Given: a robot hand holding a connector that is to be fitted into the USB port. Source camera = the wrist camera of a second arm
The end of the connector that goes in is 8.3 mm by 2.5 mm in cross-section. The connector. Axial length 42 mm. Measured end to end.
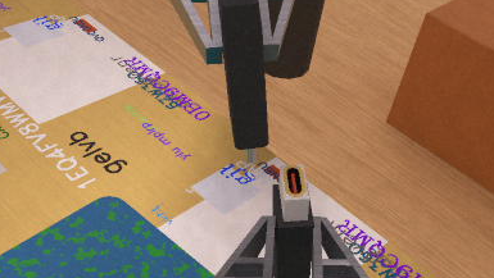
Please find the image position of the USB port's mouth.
x=294, y=180
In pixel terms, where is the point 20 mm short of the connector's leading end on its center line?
x=245, y=83
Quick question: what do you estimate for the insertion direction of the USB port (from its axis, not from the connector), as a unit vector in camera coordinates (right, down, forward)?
[-0.04, 0.70, 0.71]
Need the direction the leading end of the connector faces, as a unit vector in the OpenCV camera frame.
[0.01, 0.73, 0.68]
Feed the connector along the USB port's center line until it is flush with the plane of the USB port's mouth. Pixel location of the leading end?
x=250, y=159
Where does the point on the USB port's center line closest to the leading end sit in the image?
x=294, y=174
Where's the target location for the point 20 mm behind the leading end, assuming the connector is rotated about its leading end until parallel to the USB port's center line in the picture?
x=249, y=86
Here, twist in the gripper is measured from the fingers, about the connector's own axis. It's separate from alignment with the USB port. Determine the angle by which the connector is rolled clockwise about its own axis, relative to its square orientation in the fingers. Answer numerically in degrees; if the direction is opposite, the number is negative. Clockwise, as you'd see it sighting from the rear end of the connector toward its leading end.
+0.1
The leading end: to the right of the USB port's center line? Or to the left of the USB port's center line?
left
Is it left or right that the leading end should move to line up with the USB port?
right
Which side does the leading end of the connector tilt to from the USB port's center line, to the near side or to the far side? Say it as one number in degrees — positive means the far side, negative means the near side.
-2.6
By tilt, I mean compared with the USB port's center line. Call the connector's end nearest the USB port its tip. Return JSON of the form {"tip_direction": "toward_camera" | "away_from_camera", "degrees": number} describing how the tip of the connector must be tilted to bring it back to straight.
{"tip_direction": "away_from_camera", "degrees": 2.6}
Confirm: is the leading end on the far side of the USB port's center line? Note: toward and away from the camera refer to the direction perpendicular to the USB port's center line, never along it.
yes
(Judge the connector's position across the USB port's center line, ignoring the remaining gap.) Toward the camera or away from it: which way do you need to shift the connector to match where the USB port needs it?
Toward
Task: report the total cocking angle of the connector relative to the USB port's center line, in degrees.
3.9
